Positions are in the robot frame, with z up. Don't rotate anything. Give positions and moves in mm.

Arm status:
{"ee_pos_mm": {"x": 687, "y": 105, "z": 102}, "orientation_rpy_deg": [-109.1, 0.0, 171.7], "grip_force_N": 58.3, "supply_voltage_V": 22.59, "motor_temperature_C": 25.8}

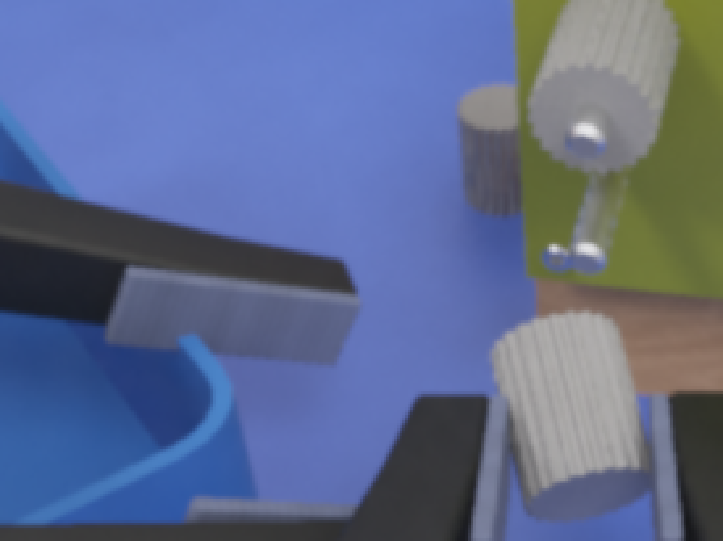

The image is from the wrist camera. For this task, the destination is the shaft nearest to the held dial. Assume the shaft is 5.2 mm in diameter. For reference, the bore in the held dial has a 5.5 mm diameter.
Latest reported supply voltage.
22.59 V
